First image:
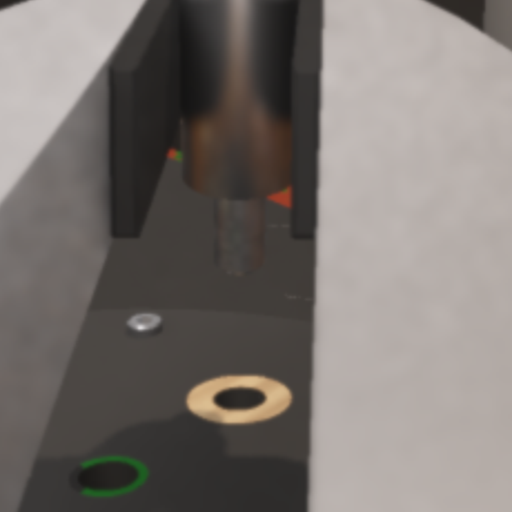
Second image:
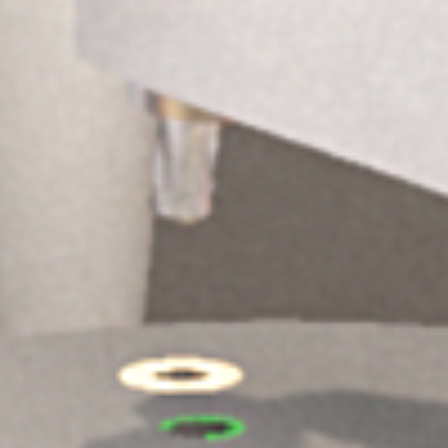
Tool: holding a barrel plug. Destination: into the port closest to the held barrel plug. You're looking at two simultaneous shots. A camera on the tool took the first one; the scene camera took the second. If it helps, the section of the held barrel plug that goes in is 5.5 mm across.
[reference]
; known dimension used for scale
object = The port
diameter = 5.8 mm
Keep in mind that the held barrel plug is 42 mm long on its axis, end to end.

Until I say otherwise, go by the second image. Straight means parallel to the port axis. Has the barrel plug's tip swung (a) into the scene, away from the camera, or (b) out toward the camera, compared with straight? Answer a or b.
a

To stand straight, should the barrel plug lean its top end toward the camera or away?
away

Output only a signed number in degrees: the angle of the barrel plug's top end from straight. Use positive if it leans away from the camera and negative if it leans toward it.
-7

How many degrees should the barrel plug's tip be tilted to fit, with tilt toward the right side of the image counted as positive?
6°

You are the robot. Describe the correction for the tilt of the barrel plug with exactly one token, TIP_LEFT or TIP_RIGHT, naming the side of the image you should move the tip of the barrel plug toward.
TIP_RIGHT

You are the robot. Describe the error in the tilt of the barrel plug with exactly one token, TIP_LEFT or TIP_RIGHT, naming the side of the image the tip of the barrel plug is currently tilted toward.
TIP_LEFT
